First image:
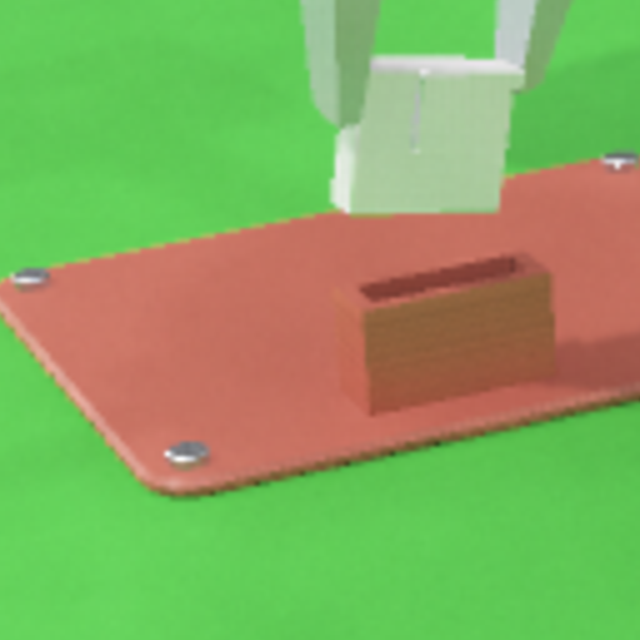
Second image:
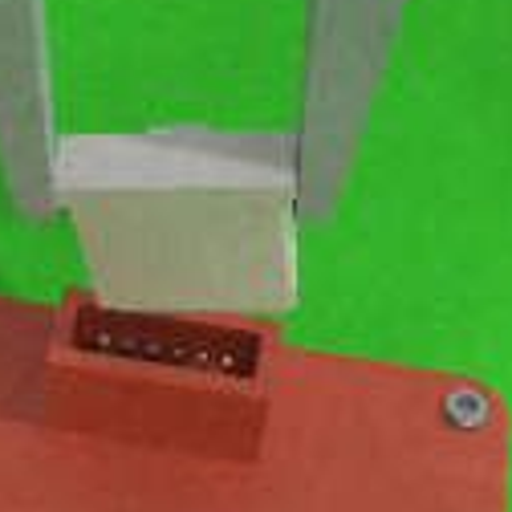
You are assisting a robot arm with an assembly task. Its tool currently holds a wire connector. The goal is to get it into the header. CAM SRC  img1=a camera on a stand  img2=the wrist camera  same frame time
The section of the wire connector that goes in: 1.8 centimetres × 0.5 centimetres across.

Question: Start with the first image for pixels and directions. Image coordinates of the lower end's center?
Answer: (414, 208)
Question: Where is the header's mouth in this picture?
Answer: (441, 278)
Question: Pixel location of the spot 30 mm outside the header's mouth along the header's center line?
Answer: (425, 12)
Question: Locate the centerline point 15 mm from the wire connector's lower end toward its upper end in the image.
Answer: (431, 72)
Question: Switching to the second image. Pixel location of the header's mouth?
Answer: (166, 340)
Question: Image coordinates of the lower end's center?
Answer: (197, 289)
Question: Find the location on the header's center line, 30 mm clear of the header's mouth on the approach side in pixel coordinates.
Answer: (183, 102)
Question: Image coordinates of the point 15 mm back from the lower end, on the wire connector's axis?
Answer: (174, 168)
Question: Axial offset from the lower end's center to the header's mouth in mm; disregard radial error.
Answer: 9 mm
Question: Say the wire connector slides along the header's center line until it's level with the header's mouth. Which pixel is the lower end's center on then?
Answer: (192, 345)
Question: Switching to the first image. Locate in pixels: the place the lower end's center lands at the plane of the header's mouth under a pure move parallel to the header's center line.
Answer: (419, 282)
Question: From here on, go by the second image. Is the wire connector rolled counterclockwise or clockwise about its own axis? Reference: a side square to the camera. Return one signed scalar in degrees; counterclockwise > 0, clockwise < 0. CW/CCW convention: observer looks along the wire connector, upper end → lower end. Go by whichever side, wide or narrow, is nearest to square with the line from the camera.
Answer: -15.5
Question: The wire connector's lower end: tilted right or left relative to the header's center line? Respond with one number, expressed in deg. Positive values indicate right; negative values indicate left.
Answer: 11.2
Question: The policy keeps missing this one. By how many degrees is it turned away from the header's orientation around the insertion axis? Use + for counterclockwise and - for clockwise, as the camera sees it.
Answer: 2.6°
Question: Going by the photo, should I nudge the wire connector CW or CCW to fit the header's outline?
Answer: Nudge it 2.6° CW.
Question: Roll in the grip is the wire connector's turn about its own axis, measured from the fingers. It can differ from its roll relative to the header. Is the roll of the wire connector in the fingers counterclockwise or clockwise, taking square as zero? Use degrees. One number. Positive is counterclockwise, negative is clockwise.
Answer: -6.7
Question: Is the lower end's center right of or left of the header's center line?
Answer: right
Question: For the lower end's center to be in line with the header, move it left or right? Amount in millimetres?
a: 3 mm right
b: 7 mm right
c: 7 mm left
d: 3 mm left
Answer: d
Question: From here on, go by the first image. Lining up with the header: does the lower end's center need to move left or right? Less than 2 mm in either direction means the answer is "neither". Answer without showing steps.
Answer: right
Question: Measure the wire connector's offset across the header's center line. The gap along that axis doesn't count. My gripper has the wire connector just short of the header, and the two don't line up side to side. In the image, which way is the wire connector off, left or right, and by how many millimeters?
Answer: Left, 2 mm
